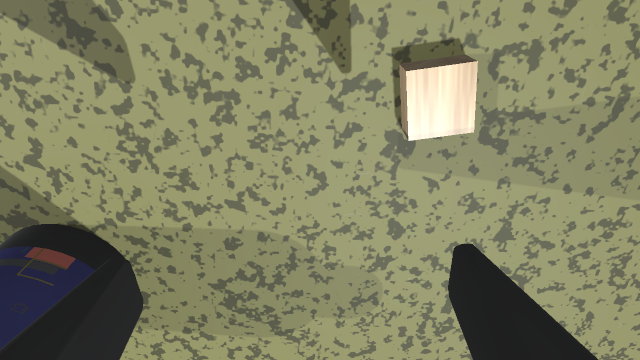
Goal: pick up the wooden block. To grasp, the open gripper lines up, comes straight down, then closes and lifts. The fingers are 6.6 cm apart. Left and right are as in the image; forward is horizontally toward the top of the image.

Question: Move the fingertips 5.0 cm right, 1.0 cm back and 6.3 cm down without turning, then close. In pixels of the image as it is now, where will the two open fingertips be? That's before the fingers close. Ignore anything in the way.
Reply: (350, 180) and (530, 172)

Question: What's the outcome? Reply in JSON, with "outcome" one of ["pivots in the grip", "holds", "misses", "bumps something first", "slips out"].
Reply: {"outcome": "misses"}
